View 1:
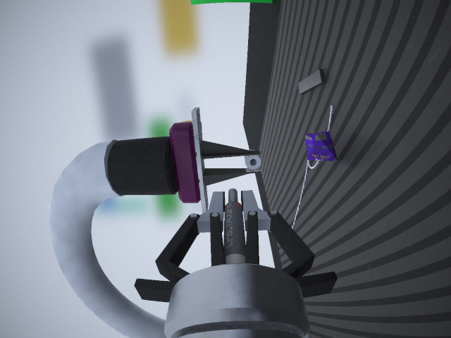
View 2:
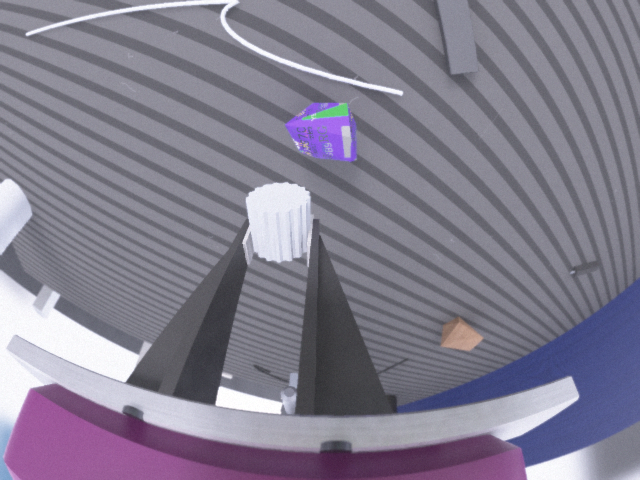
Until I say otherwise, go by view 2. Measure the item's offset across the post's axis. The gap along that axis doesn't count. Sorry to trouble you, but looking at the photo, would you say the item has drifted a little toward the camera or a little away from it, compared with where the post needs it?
away
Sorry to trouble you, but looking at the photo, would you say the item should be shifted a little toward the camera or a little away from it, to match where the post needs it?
toward
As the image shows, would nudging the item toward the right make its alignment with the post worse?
Yes
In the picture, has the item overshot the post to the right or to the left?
It has overshot to the right.
